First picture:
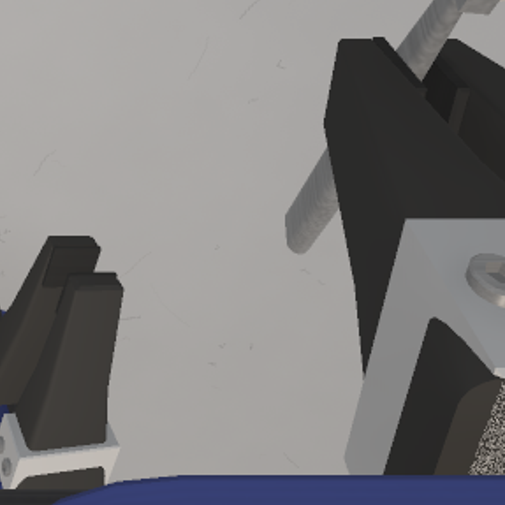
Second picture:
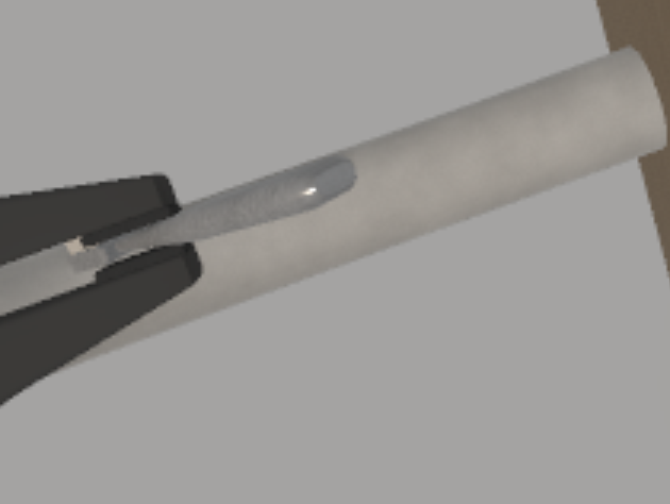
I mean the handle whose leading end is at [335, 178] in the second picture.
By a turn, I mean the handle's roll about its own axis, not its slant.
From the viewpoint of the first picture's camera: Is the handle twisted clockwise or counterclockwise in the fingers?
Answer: Clockwise
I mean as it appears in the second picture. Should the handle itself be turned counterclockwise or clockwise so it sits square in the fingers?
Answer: Clockwise
